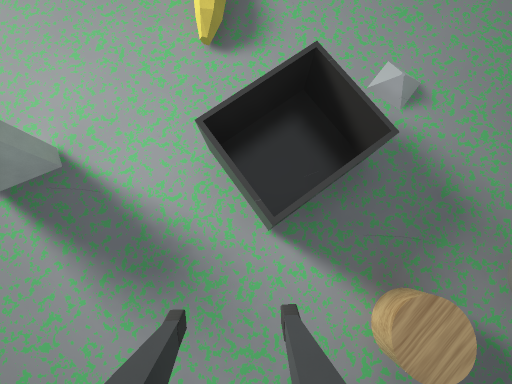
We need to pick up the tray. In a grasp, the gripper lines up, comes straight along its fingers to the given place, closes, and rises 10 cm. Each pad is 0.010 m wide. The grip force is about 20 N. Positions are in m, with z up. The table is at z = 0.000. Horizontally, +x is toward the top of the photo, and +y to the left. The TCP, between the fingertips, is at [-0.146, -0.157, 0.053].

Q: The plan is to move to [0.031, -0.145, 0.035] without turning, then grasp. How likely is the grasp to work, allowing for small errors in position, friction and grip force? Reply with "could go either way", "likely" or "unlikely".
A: unlikely

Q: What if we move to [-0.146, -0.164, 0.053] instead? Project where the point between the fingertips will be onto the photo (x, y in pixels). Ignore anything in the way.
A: [244, 316]

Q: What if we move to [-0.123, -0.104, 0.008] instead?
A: [171, 269]

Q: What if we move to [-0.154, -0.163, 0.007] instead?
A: [247, 312]

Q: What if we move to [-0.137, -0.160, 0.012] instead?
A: [241, 289]
